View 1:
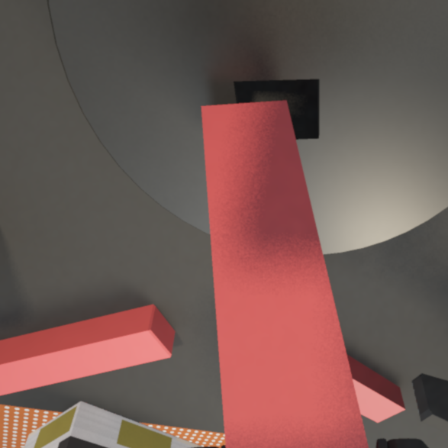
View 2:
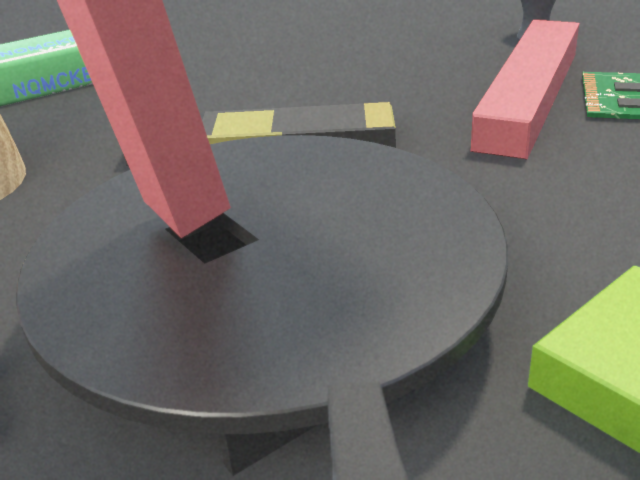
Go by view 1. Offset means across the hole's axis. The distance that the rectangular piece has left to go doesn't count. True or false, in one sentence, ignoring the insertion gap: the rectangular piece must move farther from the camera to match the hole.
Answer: False, it must not move farther from the camera.

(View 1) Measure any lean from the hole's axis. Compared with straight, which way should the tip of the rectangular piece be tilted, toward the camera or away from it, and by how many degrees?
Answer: Away from the camera, 11°

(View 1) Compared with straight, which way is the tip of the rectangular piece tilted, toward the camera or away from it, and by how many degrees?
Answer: Toward the camera, 11°

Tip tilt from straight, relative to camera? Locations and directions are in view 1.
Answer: 11° toward the camera.

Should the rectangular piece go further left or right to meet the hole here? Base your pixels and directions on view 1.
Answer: right

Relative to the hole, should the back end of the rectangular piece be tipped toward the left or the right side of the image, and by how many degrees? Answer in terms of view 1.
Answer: Toward the left side, 6 degrees

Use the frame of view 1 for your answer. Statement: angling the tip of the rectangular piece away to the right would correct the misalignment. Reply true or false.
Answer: true
